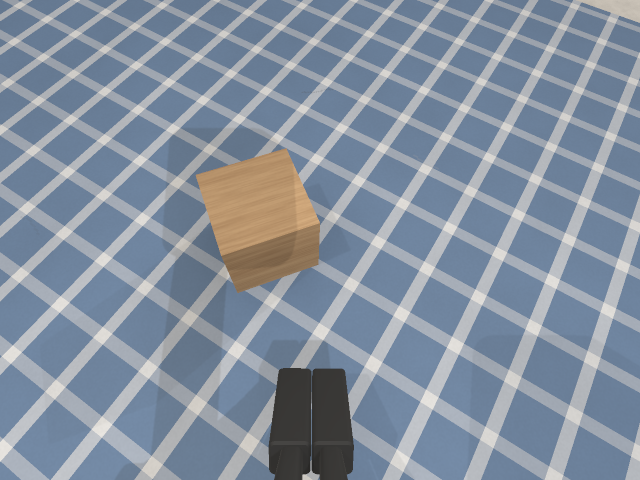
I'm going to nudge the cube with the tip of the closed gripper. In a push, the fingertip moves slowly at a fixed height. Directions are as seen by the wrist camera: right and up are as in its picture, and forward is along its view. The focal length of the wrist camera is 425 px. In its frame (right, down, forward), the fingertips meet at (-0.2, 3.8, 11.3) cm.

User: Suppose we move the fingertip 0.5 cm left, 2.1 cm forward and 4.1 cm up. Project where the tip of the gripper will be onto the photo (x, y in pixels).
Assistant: (297, 228)

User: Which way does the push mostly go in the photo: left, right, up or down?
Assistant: up

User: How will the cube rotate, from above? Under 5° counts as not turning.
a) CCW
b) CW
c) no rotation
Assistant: a
